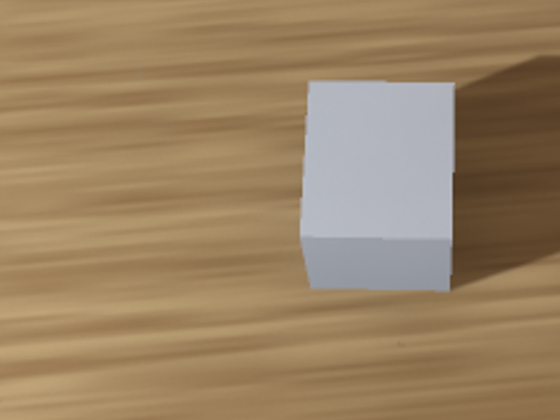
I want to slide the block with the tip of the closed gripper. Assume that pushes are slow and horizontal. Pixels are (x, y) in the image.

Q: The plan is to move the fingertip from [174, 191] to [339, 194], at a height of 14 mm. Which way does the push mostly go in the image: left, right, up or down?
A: right

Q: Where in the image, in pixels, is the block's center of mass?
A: [380, 187]

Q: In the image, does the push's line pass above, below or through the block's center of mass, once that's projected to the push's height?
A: Through it

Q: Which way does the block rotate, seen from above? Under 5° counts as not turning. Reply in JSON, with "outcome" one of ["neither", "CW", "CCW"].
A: {"outcome": "neither"}
